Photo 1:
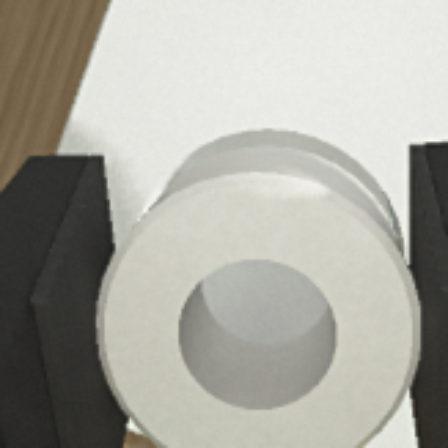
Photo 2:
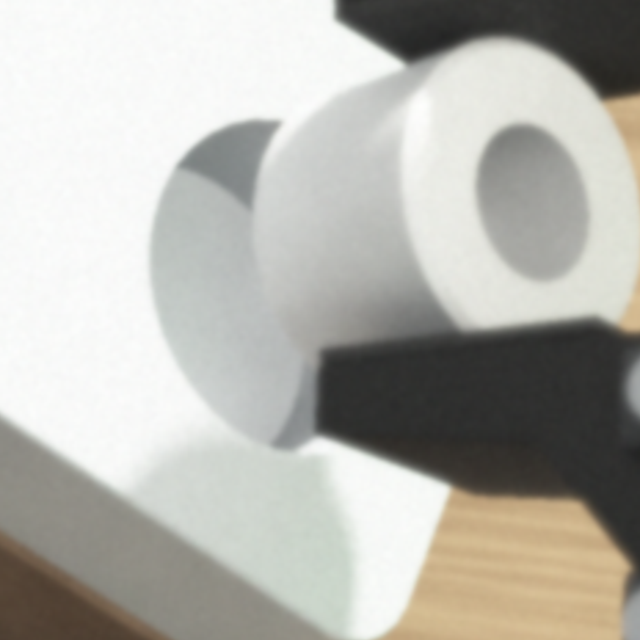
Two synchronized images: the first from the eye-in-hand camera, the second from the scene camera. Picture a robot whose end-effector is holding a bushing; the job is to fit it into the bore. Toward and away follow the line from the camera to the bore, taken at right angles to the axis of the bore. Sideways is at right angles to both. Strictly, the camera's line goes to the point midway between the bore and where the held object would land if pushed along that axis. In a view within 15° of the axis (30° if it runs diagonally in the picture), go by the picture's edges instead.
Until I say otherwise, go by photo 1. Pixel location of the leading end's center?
[267, 281]

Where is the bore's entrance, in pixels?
[268, 265]

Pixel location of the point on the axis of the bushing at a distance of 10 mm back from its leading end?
[261, 311]

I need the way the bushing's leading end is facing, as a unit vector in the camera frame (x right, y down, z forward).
[-0.01, -0.07, 1.00]

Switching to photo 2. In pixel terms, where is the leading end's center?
[376, 248]

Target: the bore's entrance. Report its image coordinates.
[289, 285]

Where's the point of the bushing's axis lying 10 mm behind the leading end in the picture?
[466, 222]

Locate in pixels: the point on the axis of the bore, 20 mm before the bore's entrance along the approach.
[451, 231]

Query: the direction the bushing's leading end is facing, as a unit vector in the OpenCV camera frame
[-0.68, 0.06, 0.73]

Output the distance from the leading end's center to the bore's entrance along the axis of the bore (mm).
12

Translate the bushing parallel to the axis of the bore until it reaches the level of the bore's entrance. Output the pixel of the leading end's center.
[283, 279]

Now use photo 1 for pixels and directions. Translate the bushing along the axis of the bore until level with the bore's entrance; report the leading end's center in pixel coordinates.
[272, 258]

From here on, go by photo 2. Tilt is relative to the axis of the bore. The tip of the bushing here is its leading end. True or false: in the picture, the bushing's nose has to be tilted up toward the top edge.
False

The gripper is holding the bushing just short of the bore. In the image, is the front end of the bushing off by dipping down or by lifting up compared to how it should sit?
up

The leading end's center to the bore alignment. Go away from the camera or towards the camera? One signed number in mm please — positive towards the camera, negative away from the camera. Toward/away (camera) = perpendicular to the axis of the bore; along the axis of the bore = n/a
0

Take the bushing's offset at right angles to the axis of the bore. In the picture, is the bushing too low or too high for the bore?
It's too high in the picture.

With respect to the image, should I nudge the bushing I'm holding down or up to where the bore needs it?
down

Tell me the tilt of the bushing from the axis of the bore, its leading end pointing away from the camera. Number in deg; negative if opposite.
-2

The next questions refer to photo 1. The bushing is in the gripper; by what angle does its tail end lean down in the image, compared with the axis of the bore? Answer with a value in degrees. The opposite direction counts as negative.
3
